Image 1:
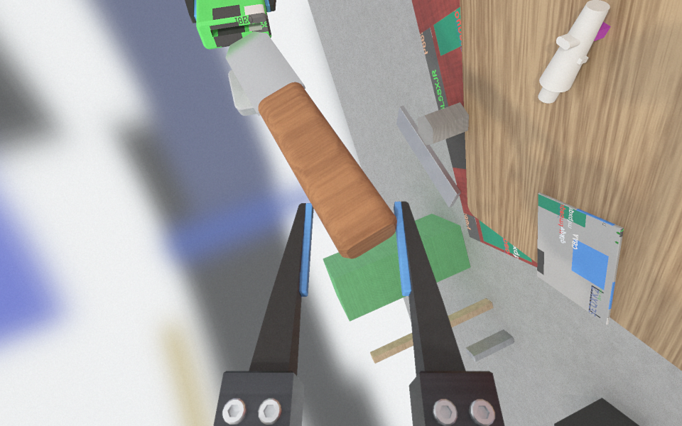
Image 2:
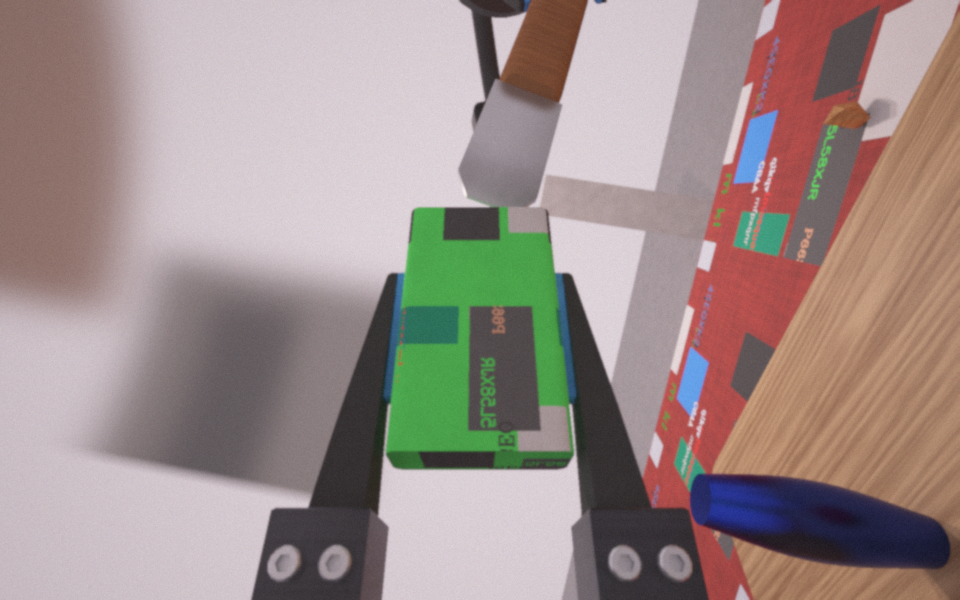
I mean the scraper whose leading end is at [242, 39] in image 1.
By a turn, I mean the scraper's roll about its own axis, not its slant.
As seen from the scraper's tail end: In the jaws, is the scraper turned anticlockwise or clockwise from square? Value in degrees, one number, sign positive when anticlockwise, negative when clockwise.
13

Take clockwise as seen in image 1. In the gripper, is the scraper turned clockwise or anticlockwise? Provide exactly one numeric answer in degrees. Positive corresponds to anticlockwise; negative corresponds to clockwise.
13
